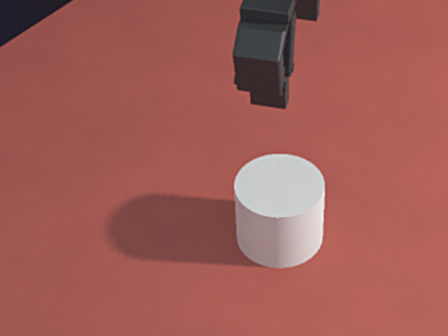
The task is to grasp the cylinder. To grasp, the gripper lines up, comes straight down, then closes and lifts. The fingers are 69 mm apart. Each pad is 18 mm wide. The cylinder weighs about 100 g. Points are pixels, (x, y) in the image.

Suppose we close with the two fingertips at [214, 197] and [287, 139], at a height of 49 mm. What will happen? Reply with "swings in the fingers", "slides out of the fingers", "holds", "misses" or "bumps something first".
misses
